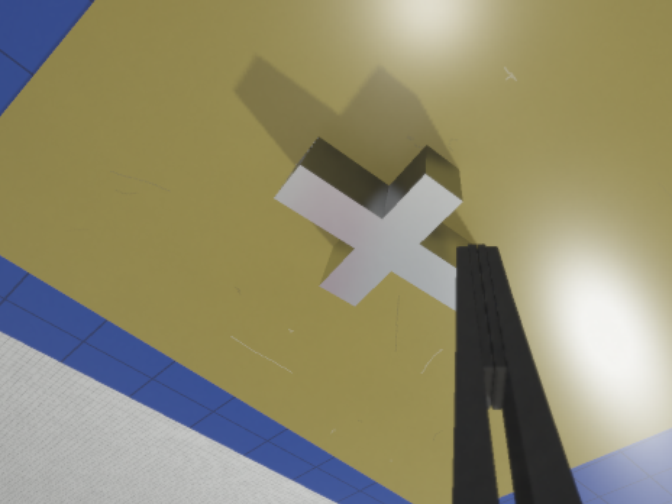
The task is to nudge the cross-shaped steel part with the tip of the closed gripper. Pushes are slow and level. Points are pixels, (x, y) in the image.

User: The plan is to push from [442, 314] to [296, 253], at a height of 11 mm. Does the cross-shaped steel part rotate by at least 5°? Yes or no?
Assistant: Yes
